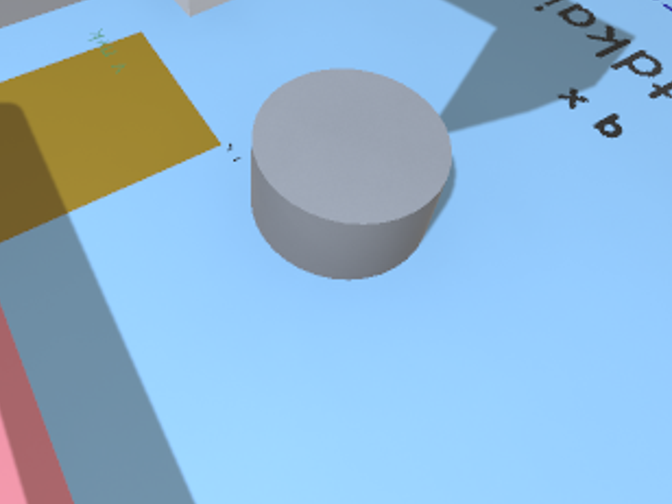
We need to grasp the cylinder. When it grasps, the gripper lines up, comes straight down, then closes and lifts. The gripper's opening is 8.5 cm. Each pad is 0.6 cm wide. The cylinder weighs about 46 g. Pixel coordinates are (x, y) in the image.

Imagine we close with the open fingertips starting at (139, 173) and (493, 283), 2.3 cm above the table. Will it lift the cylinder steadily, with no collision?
No.
